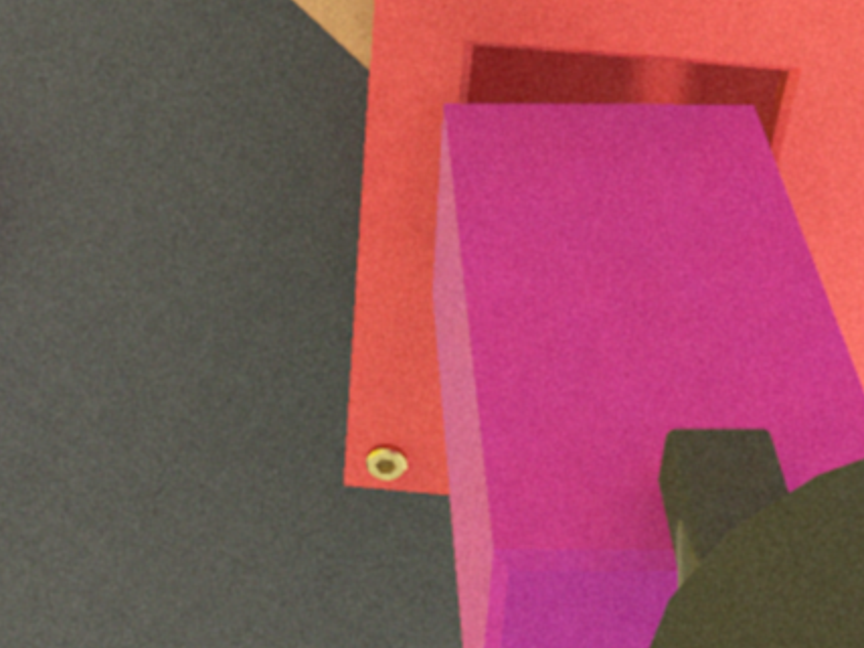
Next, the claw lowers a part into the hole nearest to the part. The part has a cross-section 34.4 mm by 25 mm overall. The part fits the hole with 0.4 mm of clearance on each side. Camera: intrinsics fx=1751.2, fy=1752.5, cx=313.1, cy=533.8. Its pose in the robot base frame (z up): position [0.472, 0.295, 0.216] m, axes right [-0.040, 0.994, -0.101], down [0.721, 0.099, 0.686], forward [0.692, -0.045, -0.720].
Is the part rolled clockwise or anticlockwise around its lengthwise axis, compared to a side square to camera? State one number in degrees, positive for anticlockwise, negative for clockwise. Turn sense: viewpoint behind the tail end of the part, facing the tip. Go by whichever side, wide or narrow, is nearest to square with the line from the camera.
-17
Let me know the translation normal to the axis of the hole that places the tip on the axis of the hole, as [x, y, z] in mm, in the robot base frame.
[-3.6, 2.7, 0.0]
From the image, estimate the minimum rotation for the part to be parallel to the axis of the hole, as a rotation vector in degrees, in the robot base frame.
[6, 2, 0]
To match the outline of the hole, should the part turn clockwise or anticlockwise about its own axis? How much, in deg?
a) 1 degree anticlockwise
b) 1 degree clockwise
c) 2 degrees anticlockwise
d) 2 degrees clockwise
d
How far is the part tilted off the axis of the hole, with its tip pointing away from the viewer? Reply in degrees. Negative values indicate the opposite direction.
1
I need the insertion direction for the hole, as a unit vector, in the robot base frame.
[0.00, 0.00, -1.00]
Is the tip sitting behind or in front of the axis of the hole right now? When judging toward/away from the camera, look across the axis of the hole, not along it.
Behind
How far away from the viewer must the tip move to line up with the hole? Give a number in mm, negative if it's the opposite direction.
-3
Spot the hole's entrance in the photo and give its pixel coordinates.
[613, 162]
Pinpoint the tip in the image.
[585, 197]
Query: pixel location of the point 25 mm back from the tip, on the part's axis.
[612, 320]
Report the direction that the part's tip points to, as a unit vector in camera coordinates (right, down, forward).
[0.00, -0.66, 0.75]
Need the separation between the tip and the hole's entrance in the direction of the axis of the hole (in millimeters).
2
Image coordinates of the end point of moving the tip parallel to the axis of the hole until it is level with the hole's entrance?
[585, 187]
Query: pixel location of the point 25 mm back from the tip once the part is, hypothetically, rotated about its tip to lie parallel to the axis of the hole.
[587, 327]
